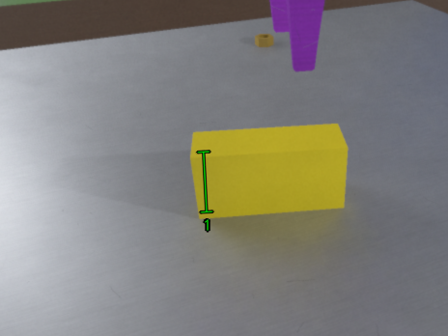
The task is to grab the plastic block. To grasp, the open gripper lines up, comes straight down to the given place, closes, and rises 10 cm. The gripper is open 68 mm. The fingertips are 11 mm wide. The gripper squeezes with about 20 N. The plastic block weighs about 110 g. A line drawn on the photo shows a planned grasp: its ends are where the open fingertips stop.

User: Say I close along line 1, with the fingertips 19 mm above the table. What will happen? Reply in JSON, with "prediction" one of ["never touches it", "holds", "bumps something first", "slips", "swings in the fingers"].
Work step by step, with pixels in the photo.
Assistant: Open fingertips: (203, 151) and (206, 211)
Way in: clear.
The fingers overlap it by 26 mm from their tips.
Width at the pads: 31 mm
Once gripped, the pads press on it head-on.
Weight: about 110 g
Center of mass: (269, 170), 43 mm horizontally from the middle of where it's gripped
The pads can hold that.
Answer: {"prediction": "holds"}
